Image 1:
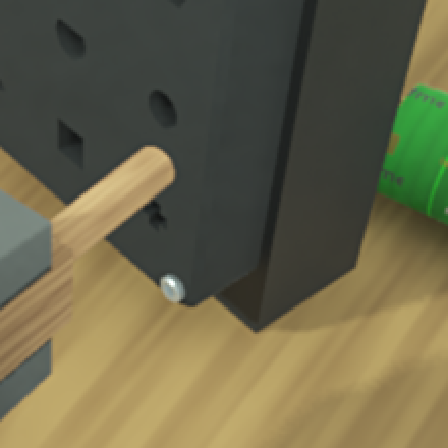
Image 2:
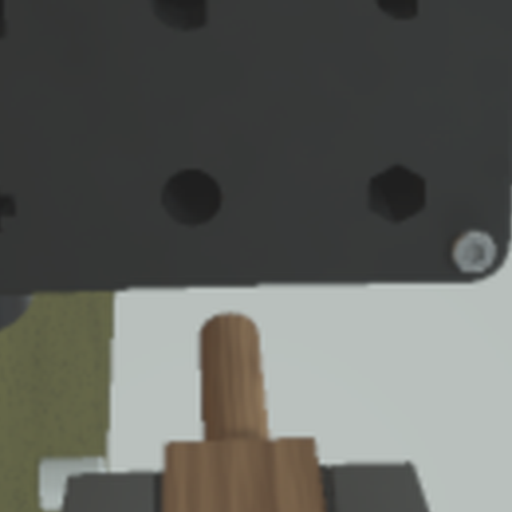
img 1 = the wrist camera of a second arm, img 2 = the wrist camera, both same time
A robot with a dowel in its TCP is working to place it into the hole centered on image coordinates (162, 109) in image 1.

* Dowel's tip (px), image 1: (160, 163)
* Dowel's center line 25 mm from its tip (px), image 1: (58, 244)
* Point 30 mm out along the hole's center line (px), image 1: (27, 184)
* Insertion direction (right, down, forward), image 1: [0.79, -0.49, 0.38]
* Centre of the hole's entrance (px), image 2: (191, 197)
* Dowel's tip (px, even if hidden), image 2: (228, 333)
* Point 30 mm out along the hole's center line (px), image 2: (190, 287)
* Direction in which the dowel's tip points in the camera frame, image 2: [-0.04, -0.68, 0.73]
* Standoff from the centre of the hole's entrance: 13 mm
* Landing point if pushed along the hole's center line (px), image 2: (226, 293)
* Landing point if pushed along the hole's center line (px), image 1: (216, 131)
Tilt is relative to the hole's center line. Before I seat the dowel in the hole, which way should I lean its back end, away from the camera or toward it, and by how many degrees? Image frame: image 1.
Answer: Away from the camera, by 6.9 degrees.
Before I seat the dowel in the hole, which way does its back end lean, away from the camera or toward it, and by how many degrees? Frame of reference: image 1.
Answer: Toward the camera, by 6.9 degrees.
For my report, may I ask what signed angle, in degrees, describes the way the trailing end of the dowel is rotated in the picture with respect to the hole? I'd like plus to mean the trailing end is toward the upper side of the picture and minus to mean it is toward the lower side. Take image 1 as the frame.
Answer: -7.0°
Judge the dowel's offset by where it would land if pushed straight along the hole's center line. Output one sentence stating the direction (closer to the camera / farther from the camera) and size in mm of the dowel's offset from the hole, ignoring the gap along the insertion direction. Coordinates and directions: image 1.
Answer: The dowel is 12 mm closer to the camera.
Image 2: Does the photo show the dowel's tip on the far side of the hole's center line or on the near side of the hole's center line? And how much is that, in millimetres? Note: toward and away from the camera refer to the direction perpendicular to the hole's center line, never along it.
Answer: Far side, 13 mm
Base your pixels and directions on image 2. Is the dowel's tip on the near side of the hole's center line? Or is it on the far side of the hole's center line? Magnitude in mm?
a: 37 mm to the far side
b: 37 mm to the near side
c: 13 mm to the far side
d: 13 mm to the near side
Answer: c
